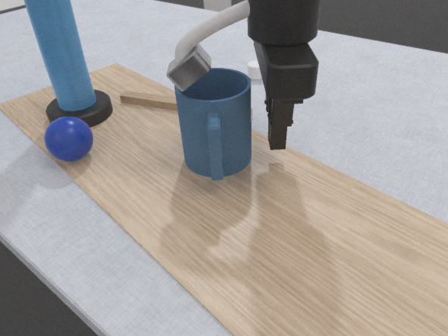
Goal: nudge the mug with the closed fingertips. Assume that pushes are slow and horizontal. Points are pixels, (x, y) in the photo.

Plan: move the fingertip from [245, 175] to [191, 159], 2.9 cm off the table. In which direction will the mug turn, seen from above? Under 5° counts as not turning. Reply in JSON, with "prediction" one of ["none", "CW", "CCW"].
{"prediction": "CW"}
